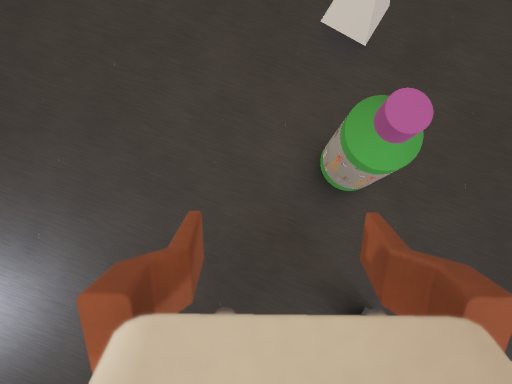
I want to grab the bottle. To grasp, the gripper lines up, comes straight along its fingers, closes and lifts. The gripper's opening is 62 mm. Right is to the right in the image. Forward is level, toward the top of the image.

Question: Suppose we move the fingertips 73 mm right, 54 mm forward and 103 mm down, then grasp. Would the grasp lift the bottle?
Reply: No.

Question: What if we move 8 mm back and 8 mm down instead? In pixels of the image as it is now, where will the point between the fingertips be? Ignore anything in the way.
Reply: (281, 258)

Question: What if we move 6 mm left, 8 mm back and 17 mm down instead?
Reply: (265, 256)

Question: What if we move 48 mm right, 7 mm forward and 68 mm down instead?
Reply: (357, 227)

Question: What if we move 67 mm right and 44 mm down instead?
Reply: (409, 238)

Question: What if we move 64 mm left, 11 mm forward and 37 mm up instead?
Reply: (70, 196)

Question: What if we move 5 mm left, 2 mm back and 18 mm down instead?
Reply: (268, 242)

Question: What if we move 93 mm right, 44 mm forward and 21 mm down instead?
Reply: (479, 140)

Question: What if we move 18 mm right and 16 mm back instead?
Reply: (331, 278)
